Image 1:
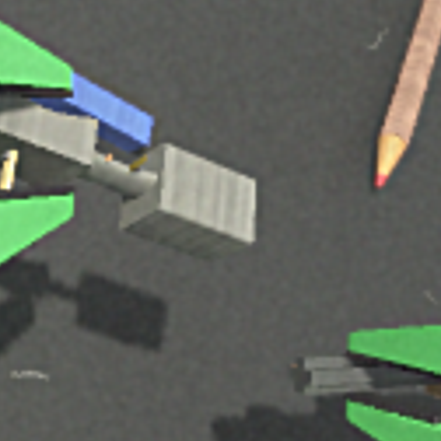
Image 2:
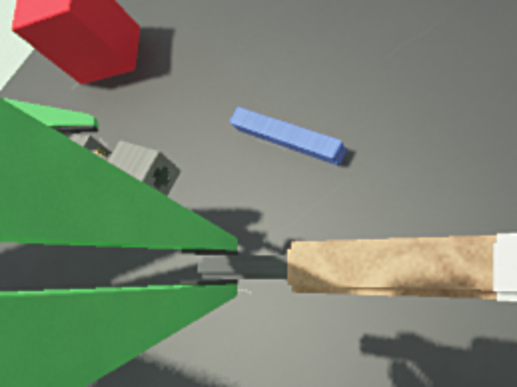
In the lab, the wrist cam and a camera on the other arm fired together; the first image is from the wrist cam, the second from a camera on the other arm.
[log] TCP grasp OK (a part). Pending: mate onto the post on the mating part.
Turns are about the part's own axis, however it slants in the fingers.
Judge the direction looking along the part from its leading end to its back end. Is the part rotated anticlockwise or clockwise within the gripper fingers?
clockwise
